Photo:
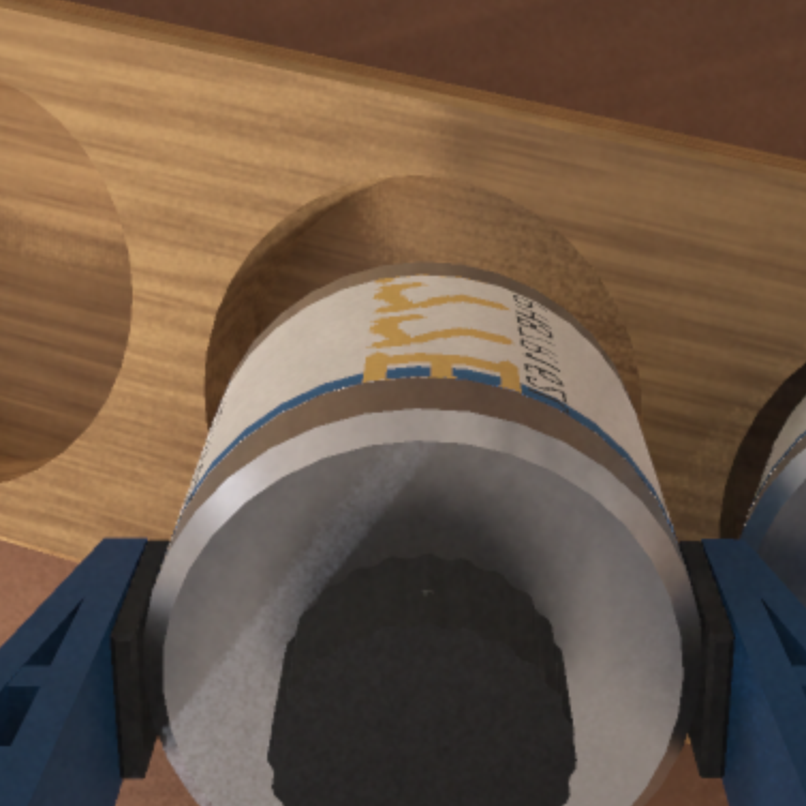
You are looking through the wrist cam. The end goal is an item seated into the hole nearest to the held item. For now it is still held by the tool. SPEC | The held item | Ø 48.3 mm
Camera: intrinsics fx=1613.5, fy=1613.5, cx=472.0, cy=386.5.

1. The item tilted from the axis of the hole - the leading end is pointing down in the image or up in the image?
up
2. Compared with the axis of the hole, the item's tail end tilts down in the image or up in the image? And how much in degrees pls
down, 9°
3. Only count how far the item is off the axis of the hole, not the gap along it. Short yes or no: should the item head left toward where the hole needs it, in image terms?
Yes
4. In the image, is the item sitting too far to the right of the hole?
Yes
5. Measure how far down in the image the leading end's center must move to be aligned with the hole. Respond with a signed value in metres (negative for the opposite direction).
-0.0037
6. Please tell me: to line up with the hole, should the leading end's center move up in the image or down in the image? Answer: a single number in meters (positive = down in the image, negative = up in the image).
-0.0037
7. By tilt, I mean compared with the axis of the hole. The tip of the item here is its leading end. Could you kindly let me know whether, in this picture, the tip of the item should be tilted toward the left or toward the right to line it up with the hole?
The tip should be tilted toward the right.
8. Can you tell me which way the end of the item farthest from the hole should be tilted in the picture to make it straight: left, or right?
Left
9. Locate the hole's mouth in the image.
[415, 405]
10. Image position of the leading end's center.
[426, 462]
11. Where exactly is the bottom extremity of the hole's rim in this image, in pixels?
[416, 623]
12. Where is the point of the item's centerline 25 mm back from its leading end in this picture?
[425, 558]
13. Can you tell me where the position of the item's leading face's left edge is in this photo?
[232, 471]
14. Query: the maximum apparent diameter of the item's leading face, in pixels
388 px
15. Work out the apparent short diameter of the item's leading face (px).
357 px
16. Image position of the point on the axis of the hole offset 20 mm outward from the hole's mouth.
[362, 439]
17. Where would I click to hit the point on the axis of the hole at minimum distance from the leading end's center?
[381, 427]
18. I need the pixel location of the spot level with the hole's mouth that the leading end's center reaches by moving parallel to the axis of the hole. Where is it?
[458, 437]
